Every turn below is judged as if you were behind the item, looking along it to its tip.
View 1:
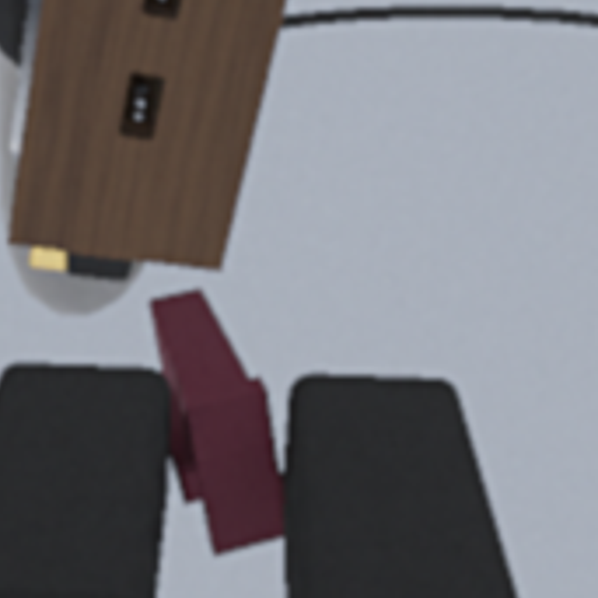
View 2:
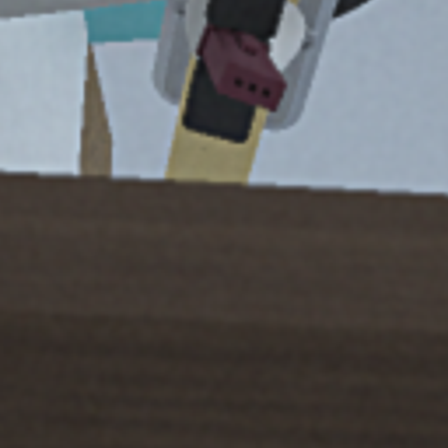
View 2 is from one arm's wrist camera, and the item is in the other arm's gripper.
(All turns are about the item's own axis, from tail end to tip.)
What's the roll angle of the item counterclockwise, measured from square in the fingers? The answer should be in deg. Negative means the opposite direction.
11
